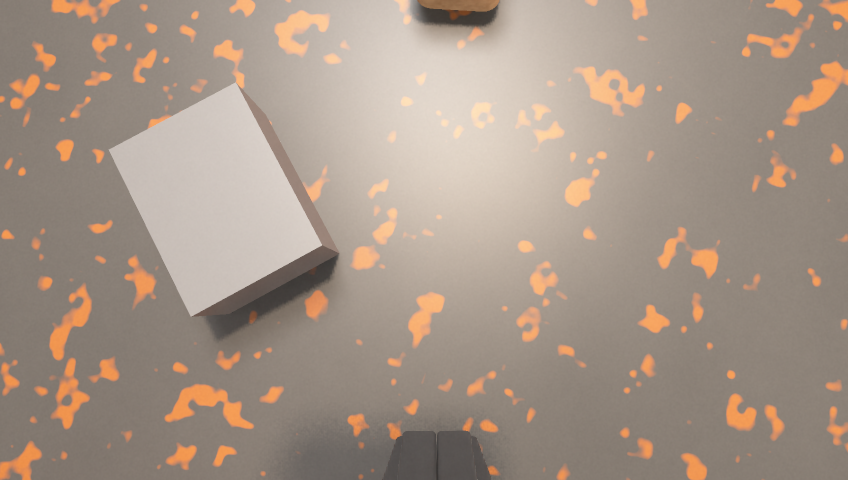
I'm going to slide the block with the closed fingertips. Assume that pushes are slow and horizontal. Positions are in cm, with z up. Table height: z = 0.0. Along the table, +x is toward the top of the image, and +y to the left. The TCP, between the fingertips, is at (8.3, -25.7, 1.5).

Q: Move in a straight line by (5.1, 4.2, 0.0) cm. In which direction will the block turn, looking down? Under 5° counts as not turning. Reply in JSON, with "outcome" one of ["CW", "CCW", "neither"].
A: {"outcome": "neither"}
